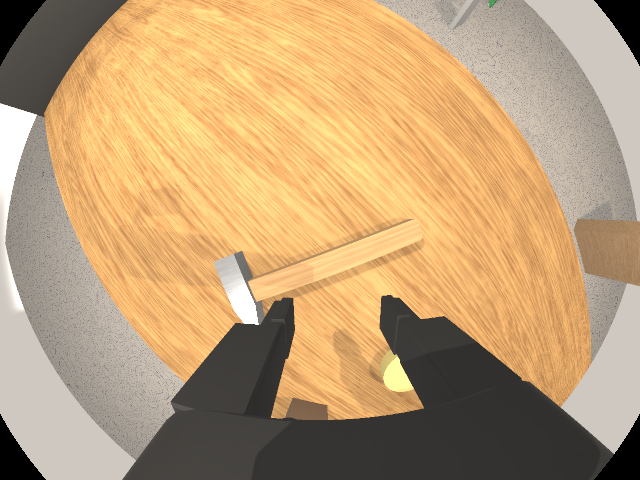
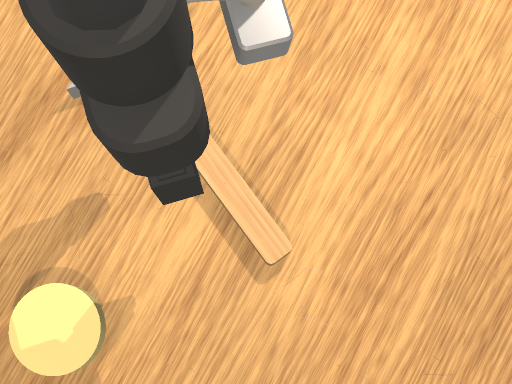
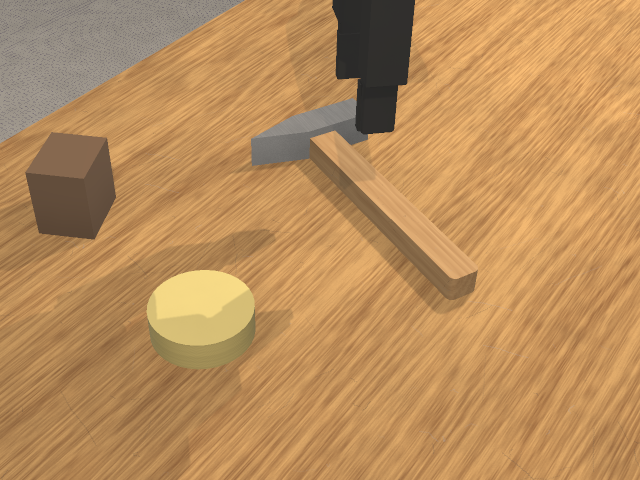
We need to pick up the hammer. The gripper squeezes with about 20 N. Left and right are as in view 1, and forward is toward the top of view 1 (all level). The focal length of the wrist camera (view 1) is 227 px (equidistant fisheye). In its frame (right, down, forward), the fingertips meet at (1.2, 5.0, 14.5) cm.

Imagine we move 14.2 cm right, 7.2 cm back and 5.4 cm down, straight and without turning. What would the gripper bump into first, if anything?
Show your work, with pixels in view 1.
Path of the gripper's tip: (337, 314) to (457, 344)
Height above the table: 10.2 cm to 4.8 cm
Nothing is in the way.
Answer: Nothing
